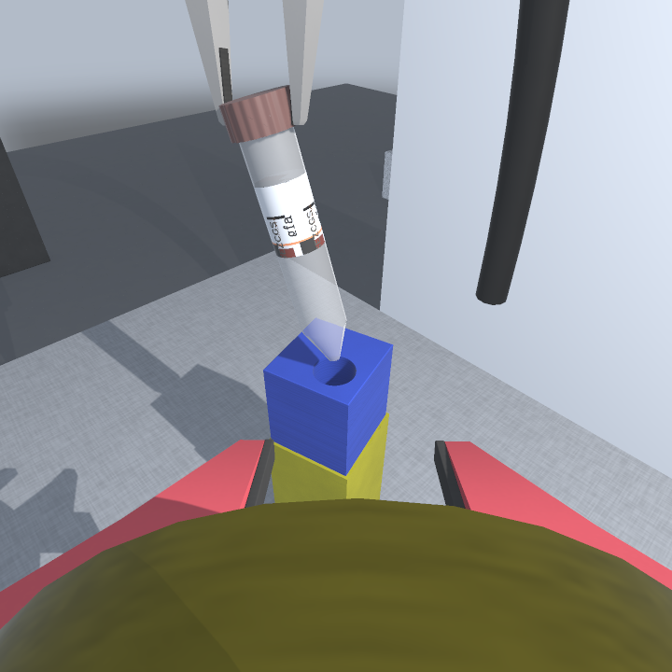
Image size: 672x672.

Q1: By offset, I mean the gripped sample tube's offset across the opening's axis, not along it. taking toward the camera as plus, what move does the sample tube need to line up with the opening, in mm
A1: -4 mm
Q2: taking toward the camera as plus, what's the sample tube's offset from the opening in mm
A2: +4 mm
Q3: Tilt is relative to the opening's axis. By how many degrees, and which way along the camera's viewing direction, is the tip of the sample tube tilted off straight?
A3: 8° toward the camera
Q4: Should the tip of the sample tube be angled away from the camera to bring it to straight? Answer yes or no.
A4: yes
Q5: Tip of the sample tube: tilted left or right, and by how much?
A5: Right by 15°
